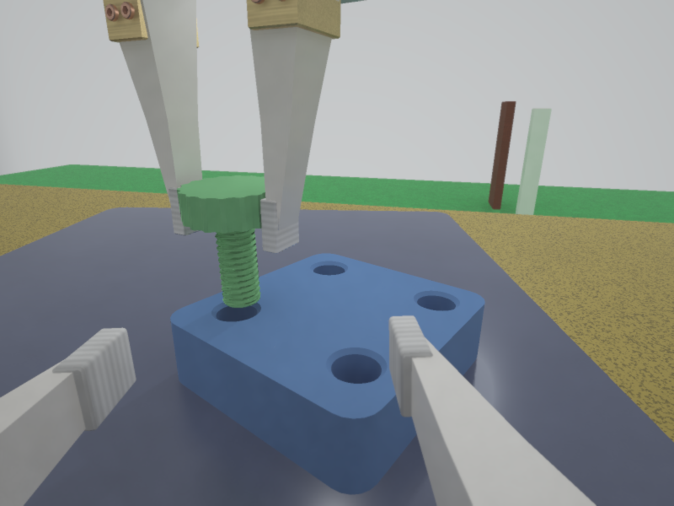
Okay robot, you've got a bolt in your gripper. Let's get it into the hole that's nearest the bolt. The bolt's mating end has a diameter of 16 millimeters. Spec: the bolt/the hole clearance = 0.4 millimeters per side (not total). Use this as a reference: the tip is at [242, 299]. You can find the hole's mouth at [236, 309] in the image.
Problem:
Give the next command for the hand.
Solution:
Tilt the bolt's top 3° further from the camera, pivoting on its tip. Shift the bolt 2.6 mm to the left and 3.2 mm nearer to the camera. Then guide it straight in.

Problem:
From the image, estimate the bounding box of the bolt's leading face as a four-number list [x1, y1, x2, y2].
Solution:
[224, 291, 259, 307]

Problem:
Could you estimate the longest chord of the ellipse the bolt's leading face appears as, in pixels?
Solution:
35

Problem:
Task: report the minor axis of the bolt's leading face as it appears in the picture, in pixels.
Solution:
16

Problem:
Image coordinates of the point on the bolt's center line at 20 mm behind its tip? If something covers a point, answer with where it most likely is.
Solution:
[237, 255]

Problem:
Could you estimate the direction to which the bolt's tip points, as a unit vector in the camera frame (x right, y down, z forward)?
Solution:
[0.00, 0.93, 0.38]

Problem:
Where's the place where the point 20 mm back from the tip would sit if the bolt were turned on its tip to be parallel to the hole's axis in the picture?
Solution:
[238, 254]
